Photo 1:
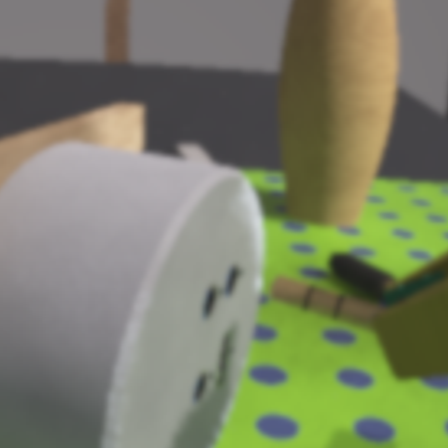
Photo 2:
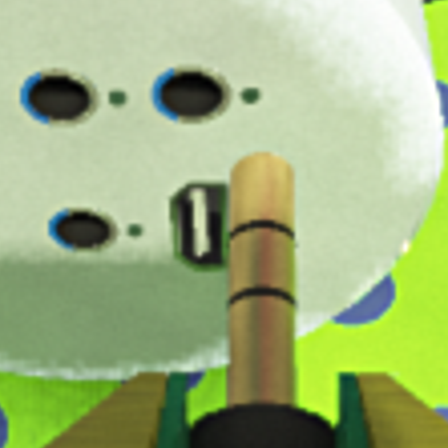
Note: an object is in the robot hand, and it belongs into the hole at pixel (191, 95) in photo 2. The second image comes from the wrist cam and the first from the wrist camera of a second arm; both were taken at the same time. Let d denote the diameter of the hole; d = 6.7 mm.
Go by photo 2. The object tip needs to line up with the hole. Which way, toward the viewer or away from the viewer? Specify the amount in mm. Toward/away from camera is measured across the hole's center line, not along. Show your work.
Photo 2: tip at (262, 165), hole at (191, 95)
Photo 1: tip at (272, 286), hole at (232, 280)
Let g be the gap along the axis, d the offset away from photo 2's camera, and s the offset to the right in photo 2
s ≈ 7.3 mm
In photo 2 it looks 6.9 mm out along the axis: 0.69 g + 0.73 d - 0.03 s = 6.9
In photo 1 it looks -0.8 mm across the axis (down is positive): 0.92 d - 0.38 s = -0.8
Solving: g = 8.0 mm, d = 2.1 mm
Answer: 2.1 mm toward

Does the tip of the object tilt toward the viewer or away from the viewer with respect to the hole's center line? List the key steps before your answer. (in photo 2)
If it were straight, the object would be seen about 47° from end-on
It's seen about 52° from end-on
Its back end leans 52 - 47 = 5° away from the viewer, so its tip points toward the viewer
Answer: toward

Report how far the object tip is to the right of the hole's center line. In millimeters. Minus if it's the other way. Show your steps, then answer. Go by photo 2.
Tip at (262, 165), hole at (191, 95)
Gap along the axis ≈ 8.1 mm
Pushed straight in, it lands at (261, 110)
Its miss has a component of 70.0 px to the right
Scale that way ≈ 9.58 px/mm
Offset = 70.0 / 9.58 = 7.3 mm
Answer: 7.3
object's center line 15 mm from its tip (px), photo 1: (331, 305)
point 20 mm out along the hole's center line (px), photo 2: (186, 242)
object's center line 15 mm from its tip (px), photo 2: (262, 291)
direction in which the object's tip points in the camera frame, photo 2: [0.00, -0.83, 0.55]
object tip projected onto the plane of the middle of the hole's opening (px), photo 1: (241, 279)
